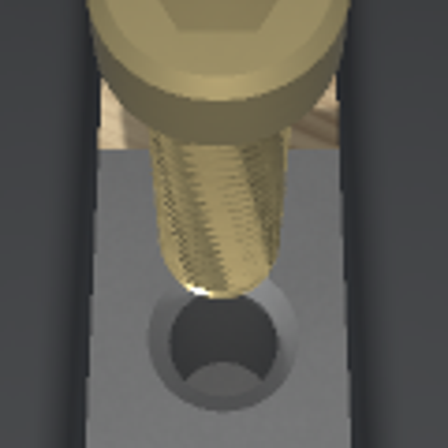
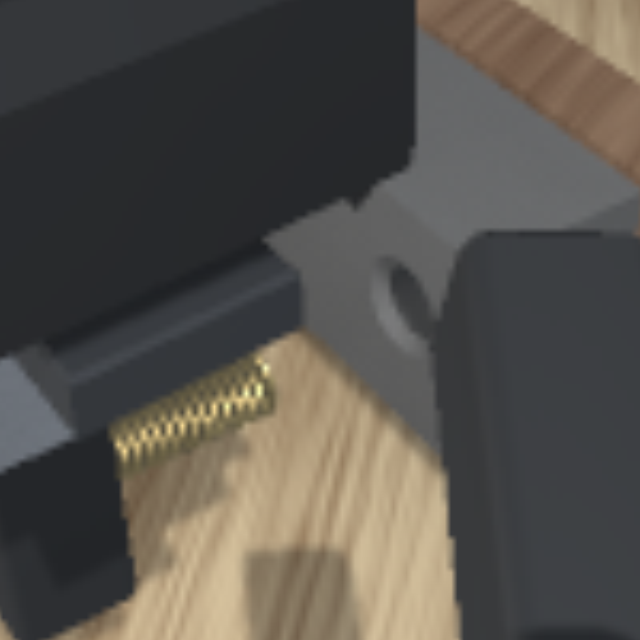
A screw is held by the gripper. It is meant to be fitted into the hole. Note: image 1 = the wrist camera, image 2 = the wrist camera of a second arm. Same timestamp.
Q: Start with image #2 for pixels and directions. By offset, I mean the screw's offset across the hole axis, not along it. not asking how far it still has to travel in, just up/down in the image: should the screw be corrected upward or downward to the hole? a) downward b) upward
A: b
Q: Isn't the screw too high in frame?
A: No
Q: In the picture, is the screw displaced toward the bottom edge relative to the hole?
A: Yes
